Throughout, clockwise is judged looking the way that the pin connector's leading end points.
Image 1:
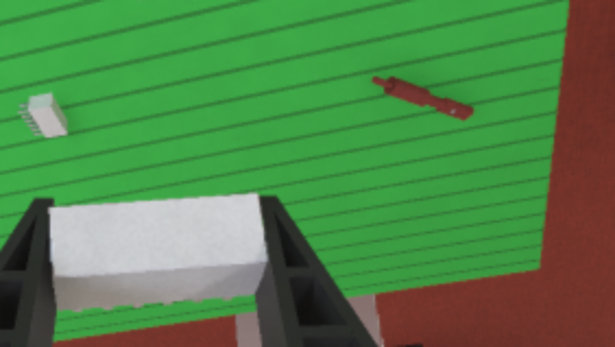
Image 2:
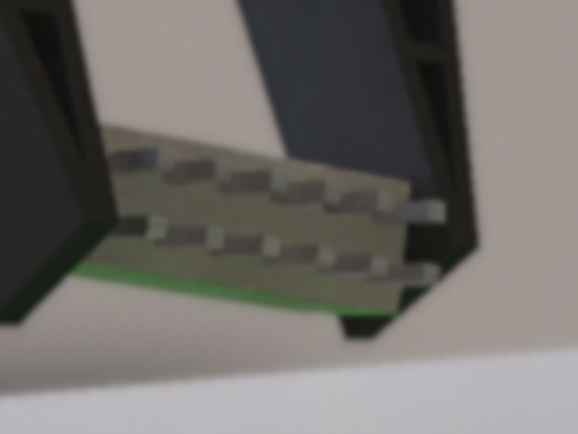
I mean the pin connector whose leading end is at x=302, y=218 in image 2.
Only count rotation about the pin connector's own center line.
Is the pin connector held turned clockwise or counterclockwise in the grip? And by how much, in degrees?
Counterclockwise, 5.2°

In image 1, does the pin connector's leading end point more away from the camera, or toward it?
Away
